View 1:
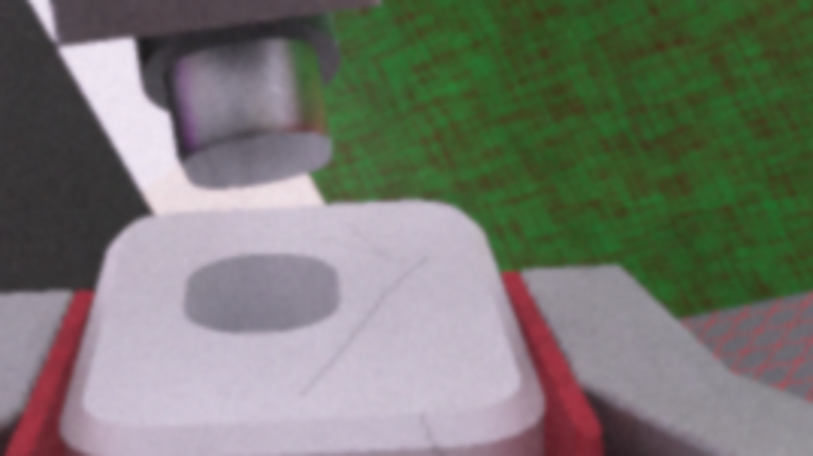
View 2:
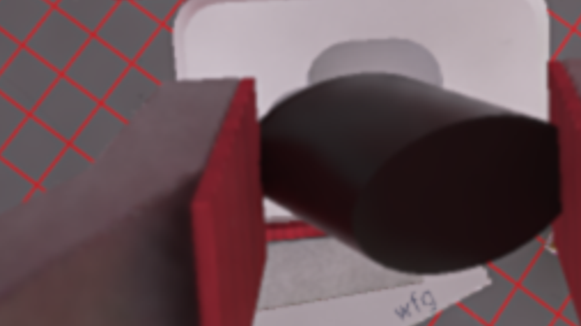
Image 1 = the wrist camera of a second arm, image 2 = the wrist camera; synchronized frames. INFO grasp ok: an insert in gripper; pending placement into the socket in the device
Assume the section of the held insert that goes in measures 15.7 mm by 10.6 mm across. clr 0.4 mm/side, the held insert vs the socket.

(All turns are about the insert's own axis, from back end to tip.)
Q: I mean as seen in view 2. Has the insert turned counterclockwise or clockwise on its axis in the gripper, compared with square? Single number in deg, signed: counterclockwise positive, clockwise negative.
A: 2

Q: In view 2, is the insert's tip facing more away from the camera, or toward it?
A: away

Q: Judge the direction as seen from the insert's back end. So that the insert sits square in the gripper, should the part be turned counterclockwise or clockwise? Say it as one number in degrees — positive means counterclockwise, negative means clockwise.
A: -2
